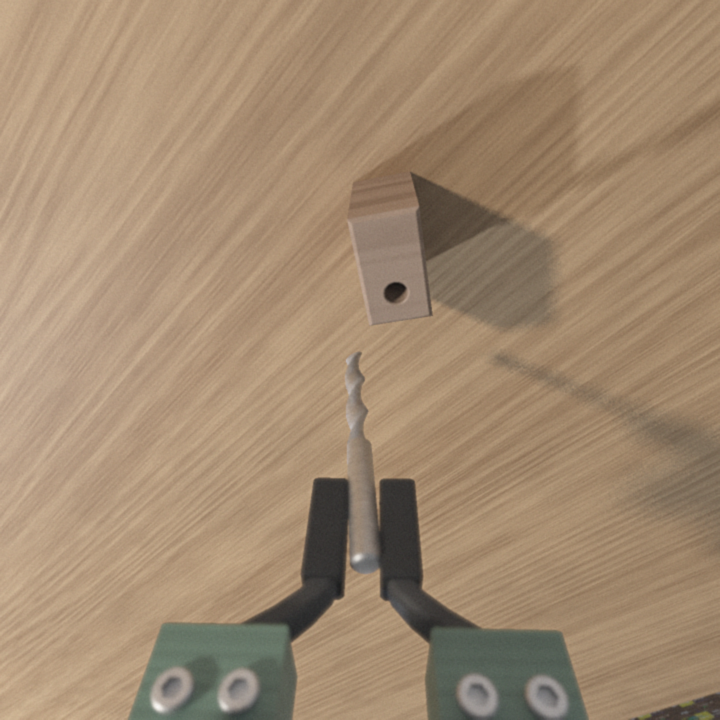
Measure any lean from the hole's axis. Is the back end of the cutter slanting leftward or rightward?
It slants rightward.

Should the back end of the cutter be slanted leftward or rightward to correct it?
It should be slanted leftward.

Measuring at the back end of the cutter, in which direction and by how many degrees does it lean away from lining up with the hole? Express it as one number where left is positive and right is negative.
-4°

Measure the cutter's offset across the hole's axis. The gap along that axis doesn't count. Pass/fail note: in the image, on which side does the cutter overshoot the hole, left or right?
Left

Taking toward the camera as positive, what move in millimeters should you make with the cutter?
18.1 mm

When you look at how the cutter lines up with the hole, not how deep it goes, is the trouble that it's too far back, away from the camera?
Yes

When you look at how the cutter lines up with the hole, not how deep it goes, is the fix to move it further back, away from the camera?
No
